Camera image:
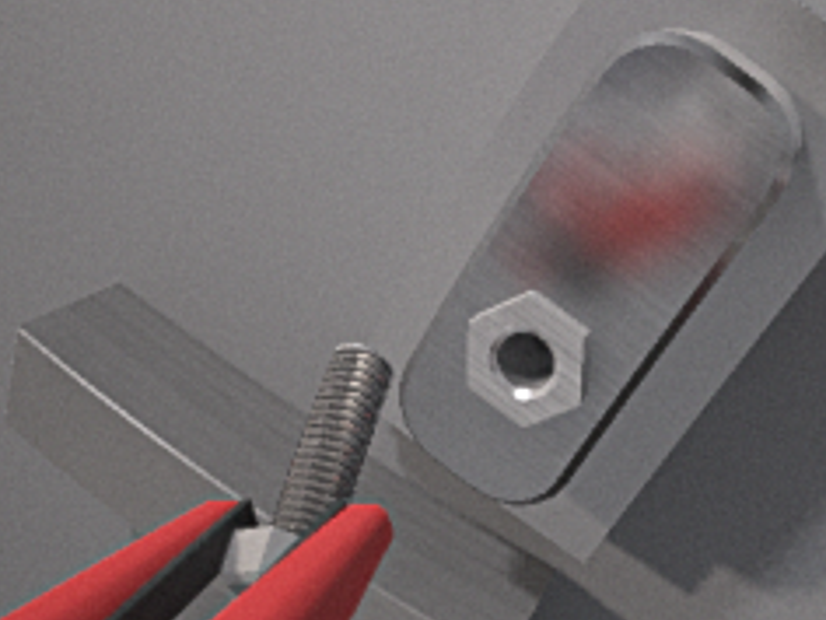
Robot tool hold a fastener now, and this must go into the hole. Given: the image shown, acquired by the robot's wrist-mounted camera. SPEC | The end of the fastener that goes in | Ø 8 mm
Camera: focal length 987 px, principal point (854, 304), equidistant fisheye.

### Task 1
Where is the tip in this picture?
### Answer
(363, 362)
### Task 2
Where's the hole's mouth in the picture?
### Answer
(523, 363)
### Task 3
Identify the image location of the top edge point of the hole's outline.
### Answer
(520, 334)
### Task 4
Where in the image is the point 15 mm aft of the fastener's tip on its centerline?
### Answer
(324, 472)
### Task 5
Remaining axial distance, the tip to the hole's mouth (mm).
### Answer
33.3 mm
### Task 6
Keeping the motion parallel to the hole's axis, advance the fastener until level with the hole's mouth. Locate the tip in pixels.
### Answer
(466, 289)
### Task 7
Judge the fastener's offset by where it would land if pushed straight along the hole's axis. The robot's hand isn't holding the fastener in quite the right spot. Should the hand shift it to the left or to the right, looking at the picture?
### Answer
It should shift it to the right.
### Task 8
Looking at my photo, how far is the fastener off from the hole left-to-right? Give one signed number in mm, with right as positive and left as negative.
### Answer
-8.1 mm
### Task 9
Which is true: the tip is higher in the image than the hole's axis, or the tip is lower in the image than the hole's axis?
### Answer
Higher
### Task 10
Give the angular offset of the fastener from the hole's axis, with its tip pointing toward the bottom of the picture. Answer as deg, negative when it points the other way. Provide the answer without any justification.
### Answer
-35
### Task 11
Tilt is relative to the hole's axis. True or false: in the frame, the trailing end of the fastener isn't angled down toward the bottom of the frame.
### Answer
False
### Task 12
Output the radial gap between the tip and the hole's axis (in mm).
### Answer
14.0 mm
